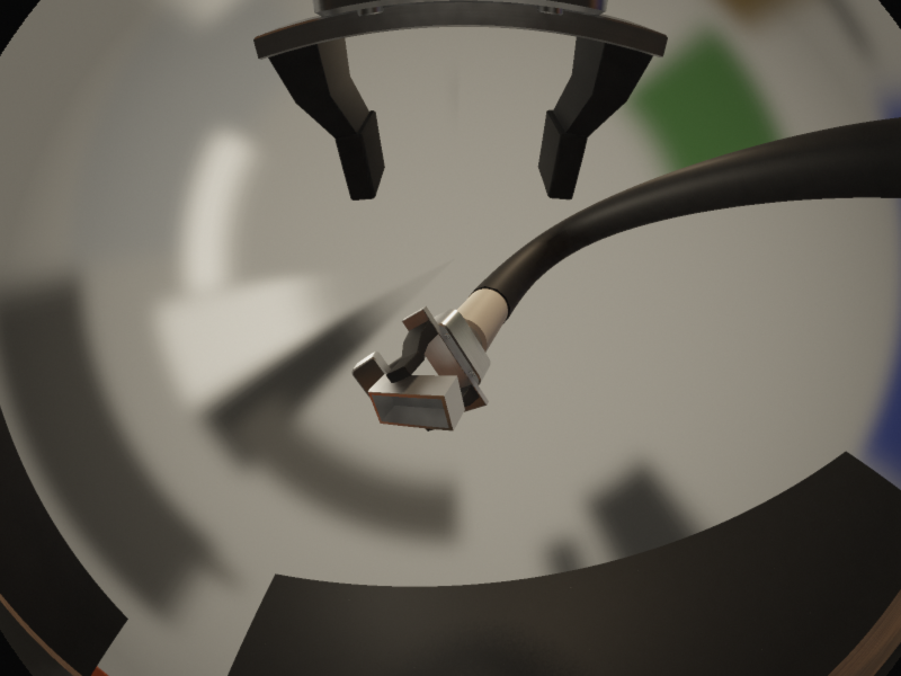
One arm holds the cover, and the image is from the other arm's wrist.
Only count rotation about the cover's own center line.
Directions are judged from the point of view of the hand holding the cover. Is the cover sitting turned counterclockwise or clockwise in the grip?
counterclockwise
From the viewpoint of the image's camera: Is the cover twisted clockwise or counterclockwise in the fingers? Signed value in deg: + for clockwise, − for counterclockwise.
23
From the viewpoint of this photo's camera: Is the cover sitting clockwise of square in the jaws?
yes
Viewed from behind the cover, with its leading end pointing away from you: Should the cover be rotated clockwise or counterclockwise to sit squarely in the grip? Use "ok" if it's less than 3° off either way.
clockwise
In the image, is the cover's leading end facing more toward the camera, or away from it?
toward
